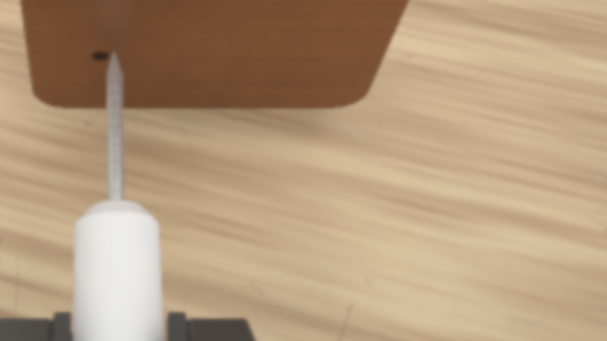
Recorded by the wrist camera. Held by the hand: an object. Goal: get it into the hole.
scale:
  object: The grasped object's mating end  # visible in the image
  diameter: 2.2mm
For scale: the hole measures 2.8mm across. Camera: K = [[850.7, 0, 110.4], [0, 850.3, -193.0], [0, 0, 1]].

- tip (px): x=113, y=52
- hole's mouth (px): x=100, y=56
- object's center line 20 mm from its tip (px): x=116, y=193
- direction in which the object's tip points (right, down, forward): [-0.01, -0.74, 0.68]

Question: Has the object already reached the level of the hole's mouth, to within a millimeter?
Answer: yes
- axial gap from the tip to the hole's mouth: 0.0002 m
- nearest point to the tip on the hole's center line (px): x=100, y=57
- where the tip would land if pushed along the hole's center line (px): x=113, y=51
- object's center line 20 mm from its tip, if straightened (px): x=114, y=190

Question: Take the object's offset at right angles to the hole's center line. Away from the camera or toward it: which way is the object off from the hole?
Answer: toward

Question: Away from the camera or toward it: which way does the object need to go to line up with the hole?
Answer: away

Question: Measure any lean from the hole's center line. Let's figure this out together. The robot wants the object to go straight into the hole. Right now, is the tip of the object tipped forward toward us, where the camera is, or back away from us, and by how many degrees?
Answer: Forward toward us, 3 degrees.

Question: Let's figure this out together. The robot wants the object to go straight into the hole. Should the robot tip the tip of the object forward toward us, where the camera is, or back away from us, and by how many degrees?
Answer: Back away from us, 3 degrees.

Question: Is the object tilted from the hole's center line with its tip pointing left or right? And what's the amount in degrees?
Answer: 1° left

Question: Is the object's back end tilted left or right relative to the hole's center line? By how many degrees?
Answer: 1° right
